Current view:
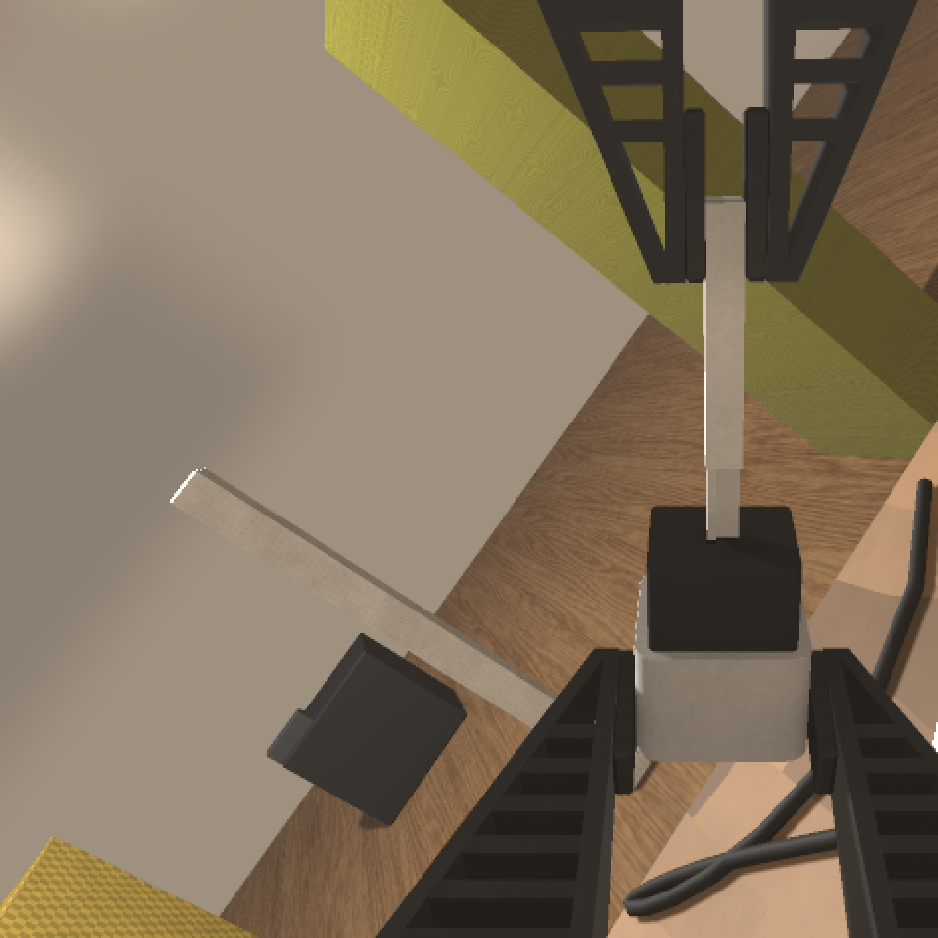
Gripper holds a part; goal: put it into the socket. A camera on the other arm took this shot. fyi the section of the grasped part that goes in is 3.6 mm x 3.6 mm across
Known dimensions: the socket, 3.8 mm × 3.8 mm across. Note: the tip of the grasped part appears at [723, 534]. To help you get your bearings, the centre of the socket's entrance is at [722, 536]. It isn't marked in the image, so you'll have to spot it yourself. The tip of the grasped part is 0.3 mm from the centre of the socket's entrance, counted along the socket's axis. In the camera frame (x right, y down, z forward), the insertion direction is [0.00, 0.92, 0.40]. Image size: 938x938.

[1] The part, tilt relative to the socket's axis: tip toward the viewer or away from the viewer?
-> Toward
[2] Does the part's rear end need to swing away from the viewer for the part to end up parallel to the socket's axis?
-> No
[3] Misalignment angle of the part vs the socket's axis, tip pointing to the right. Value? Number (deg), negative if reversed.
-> 0.7
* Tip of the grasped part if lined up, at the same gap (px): [722, 534]
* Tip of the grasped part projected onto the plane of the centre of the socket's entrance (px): [722, 536]
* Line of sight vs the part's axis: 66.6 degrees
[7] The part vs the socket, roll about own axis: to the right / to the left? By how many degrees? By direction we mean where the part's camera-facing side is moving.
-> Unclear from this view: probably between 7.0 degrees left and 23.0 degrees right. I'd look again from closer, or from another side.
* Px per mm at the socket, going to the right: 8.7
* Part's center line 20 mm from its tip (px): [723, 363]
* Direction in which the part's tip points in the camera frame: [0.01, 0.94, 0.35]
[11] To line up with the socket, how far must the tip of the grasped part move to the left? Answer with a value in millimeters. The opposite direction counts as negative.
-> 0.0
